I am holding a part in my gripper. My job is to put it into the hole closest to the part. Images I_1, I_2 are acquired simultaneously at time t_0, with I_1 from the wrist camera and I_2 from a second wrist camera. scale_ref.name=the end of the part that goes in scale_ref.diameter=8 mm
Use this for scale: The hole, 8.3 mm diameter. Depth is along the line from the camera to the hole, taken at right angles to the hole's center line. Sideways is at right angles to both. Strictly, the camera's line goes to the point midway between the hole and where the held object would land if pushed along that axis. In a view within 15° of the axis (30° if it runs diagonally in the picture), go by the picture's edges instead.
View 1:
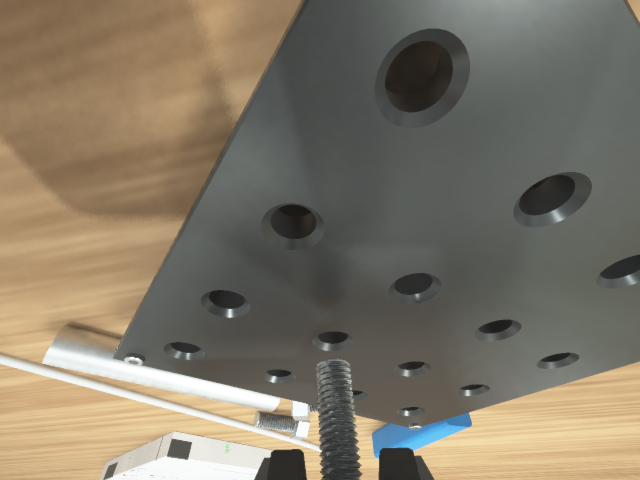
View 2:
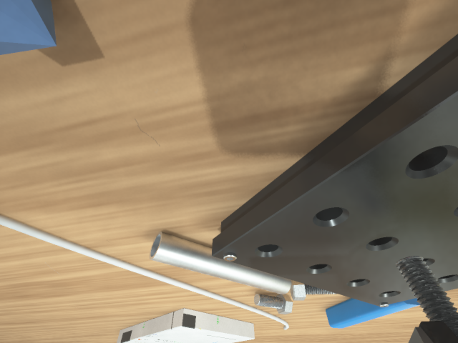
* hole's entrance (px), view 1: (333, 341)
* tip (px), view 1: (332, 364)
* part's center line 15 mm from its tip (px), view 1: (338, 439)
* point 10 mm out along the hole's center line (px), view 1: (334, 378)
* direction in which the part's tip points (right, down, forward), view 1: [-0.04, -0.71, 0.71]
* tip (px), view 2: (408, 260)
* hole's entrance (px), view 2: (381, 244)
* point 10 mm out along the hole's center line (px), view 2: (395, 270)
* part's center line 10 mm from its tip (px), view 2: (429, 294)
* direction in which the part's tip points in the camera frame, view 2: [-0.04, -0.71, 0.71]
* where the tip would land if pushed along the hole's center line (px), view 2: (392, 232)
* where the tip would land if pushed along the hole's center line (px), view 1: (331, 325)

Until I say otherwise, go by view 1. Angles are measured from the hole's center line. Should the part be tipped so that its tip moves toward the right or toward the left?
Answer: Its tip should move toward the right.

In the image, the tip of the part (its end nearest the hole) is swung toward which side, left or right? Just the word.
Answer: left

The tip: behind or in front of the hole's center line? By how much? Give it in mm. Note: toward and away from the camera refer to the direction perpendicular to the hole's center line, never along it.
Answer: in front, 8.8 mm

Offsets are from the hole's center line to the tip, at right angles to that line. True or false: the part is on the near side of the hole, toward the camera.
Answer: True
